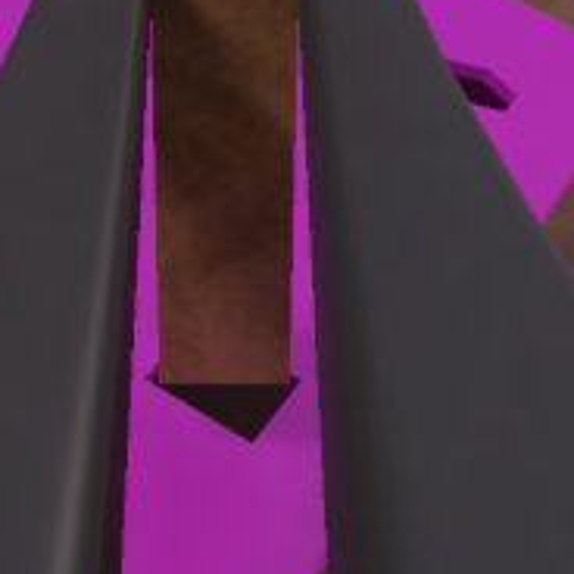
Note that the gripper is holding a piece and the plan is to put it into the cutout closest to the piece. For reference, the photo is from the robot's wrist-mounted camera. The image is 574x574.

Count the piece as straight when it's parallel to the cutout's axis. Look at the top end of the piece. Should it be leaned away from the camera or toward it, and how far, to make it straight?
Away from the camera, 9 degrees

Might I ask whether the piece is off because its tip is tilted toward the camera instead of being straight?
No

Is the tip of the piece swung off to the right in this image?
Yes.

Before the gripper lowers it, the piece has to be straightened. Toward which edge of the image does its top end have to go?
Right

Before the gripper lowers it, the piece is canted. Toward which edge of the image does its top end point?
Left

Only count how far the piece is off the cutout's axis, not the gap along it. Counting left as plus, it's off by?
1.1 mm

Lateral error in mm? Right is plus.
-1.1 mm

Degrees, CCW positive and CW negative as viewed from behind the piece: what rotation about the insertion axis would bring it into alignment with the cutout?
-27°

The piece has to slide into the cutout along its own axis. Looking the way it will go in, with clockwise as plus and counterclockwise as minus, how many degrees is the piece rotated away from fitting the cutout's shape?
-27°

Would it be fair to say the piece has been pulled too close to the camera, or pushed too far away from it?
pulled

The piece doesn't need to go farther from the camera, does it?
Yes, it does.

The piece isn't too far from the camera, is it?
No, it isn't.
